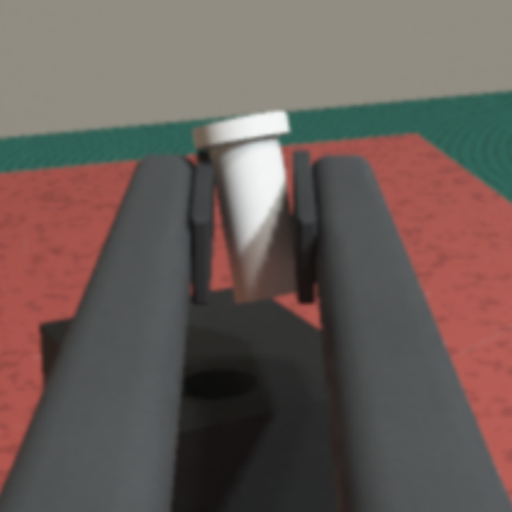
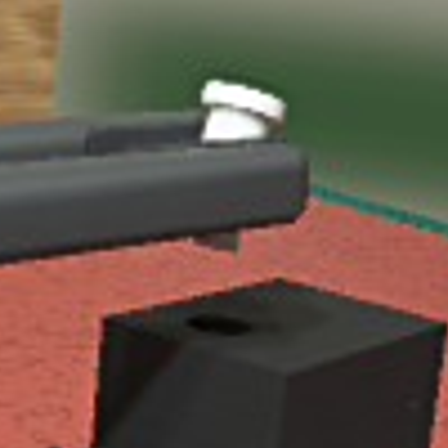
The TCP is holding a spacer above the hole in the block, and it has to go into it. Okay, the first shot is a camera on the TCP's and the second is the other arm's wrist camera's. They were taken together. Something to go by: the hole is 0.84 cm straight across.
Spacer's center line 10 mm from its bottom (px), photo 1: (252, 196)
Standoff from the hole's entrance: 11 mm
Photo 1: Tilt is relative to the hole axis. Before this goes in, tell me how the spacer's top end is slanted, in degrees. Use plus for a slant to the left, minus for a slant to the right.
+8°
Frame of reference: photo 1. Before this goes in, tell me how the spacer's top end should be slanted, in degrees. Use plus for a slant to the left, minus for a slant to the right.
-8°
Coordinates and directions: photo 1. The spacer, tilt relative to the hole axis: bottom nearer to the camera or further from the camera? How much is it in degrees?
16° nearer
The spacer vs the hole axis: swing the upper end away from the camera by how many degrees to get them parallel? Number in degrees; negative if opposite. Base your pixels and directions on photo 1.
-16
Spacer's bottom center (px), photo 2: (206, 245)
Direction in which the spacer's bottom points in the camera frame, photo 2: [-0.27, 0.96, 0.00]
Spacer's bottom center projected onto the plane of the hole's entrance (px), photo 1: (275, 404)
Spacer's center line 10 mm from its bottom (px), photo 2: (229, 160)
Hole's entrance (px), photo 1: (217, 383)
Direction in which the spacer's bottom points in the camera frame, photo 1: [0.18, 0.97, -0.15]
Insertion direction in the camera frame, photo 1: [0.05, 0.99, 0.13]
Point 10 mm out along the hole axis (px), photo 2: (228, 244)
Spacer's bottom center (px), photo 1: (270, 296)
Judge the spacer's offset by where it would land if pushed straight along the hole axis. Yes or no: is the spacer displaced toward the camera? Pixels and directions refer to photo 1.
Yes
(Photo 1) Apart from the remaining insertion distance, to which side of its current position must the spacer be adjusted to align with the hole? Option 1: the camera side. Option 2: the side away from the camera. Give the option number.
2
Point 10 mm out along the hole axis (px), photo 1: (213, 291)
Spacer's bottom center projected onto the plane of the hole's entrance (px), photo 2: (196, 341)
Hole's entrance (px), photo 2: (219, 325)
